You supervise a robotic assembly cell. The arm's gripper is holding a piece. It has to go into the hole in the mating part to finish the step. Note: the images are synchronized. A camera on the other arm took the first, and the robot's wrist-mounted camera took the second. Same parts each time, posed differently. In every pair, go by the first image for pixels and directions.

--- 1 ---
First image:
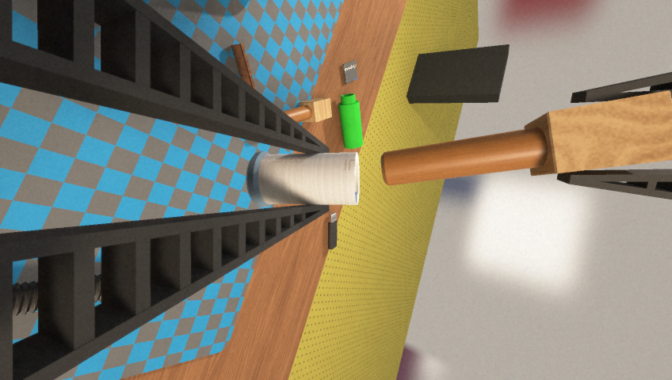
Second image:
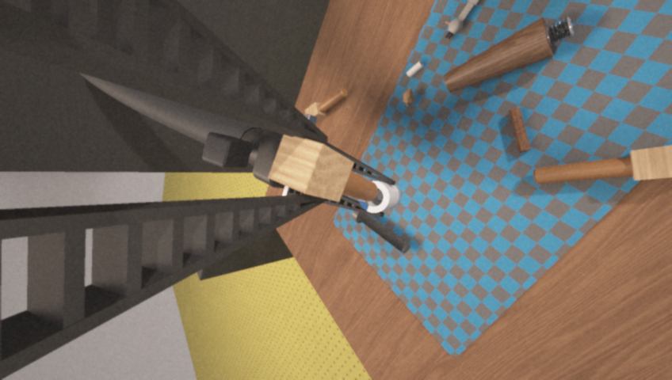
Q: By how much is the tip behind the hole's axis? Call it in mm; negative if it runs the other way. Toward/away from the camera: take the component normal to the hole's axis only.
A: -1.6

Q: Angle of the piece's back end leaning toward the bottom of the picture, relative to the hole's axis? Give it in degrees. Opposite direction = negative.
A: -7

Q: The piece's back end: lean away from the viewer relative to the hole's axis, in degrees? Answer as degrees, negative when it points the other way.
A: -7

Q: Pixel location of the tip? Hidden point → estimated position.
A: (383, 169)

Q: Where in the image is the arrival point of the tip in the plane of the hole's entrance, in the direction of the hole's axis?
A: (356, 169)

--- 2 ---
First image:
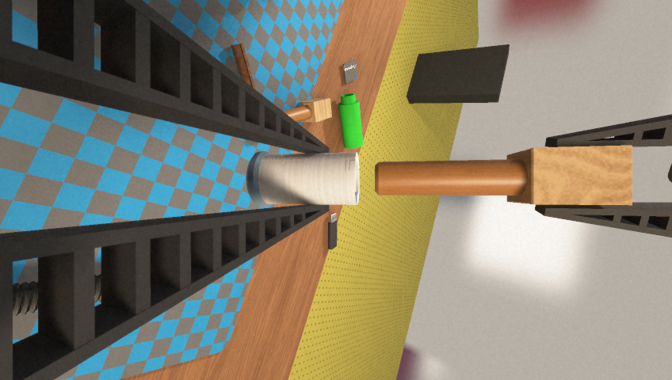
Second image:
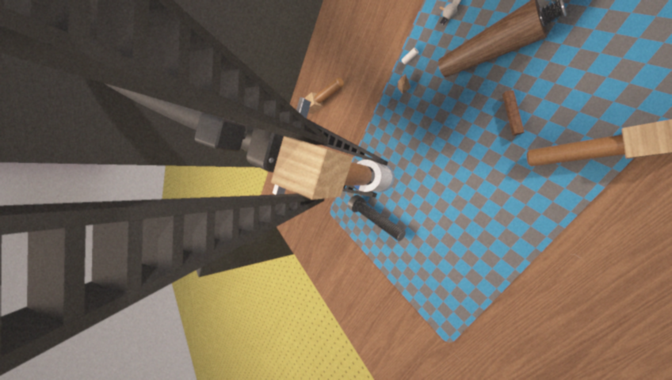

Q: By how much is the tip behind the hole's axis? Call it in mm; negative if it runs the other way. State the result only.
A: 0.0

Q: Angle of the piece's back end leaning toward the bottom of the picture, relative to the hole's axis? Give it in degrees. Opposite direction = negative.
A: 0

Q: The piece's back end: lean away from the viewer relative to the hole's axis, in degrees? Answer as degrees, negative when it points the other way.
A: 0

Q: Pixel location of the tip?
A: (375, 178)

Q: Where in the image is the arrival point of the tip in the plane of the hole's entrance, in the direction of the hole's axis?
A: (357, 178)

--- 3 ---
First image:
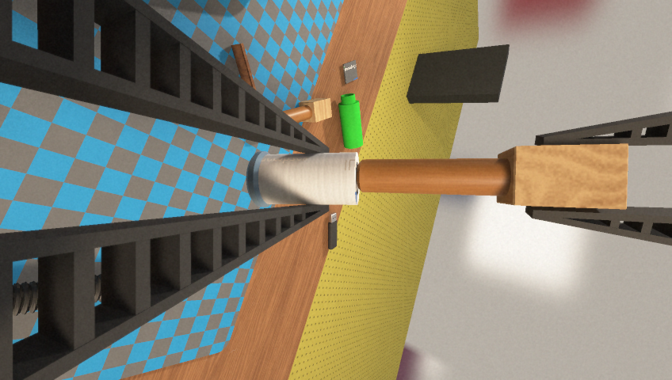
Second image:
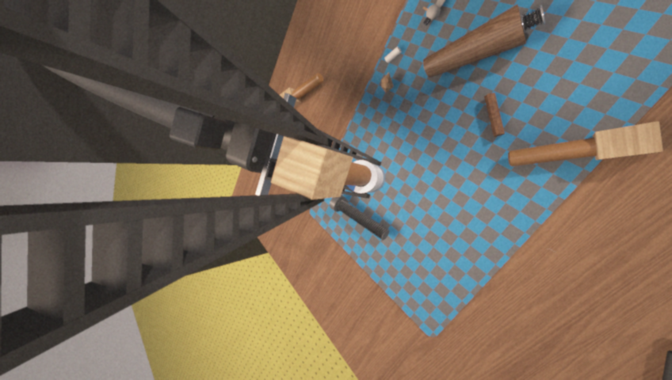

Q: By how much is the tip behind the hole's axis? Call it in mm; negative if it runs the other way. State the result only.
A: 0.9

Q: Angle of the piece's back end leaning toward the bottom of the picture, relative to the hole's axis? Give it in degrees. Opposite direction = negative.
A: 1

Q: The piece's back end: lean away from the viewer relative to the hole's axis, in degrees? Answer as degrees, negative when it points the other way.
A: -7

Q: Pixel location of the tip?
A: (359, 175)

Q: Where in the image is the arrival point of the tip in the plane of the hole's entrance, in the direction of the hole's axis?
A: (357, 175)
